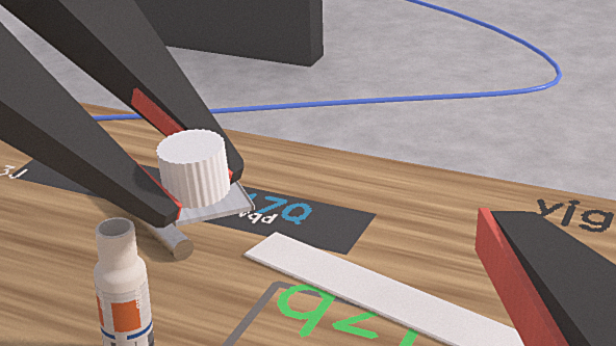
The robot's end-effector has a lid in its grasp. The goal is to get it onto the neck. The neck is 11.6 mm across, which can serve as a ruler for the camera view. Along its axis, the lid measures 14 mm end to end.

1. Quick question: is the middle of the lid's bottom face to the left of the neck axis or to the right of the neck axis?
right
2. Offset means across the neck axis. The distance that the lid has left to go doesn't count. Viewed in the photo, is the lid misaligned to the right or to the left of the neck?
Right
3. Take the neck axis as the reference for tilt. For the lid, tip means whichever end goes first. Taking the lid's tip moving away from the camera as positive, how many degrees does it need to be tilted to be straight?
-2°
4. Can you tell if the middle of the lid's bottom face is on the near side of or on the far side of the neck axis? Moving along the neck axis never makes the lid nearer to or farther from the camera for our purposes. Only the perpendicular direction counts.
near side
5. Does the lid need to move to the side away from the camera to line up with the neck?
Yes
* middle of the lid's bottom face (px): [196, 189]
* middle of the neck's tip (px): [114, 227]
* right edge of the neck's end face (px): [134, 225]
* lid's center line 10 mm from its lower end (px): [192, 159]
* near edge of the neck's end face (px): [114, 237]
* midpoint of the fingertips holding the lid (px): [204, 196]
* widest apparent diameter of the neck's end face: 40 px
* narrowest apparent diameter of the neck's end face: 20 px
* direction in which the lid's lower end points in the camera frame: [0.13, 0.89, 0.45]
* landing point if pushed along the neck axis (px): [201, 241]
